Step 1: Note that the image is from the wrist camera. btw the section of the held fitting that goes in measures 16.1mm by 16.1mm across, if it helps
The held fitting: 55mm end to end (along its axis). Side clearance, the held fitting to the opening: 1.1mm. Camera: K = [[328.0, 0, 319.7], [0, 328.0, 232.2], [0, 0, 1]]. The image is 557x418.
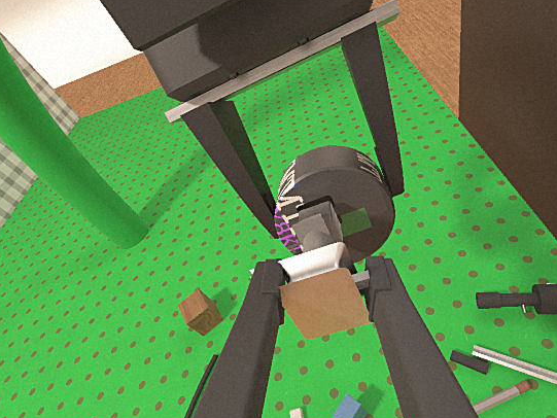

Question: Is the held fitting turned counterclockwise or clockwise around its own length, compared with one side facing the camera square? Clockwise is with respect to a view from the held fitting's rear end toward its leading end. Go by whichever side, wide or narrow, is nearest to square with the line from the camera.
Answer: Counterclockwise
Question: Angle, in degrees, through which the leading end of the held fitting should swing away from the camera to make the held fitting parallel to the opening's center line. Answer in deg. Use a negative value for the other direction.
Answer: 0
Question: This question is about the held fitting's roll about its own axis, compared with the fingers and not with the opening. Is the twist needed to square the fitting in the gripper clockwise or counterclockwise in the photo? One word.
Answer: clockwise
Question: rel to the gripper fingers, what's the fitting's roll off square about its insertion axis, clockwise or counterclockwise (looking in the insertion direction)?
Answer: counterclockwise
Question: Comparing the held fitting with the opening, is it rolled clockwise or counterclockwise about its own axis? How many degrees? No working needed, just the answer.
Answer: Clockwise, 1 deg
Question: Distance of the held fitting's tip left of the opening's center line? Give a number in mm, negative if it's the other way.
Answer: -0.1
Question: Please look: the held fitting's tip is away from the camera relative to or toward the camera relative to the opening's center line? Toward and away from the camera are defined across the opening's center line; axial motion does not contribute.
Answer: Toward
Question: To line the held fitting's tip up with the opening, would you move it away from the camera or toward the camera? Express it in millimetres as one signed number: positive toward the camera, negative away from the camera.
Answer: -1.4
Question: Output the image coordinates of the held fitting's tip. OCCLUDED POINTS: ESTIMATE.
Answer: x=320, y=218
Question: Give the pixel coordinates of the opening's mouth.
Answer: x=319, y=215
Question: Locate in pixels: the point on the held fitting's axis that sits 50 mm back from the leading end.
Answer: x=324, y=296
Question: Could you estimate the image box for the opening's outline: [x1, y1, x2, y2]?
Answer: [295, 194, 343, 235]
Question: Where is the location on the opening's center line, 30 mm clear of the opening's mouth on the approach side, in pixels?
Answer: x=321, y=254
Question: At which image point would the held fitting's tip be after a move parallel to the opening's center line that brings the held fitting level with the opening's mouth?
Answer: x=319, y=213
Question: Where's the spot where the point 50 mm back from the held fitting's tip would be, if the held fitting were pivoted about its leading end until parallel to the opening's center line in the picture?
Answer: x=324, y=295
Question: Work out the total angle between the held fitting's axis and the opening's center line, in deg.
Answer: 0 deg
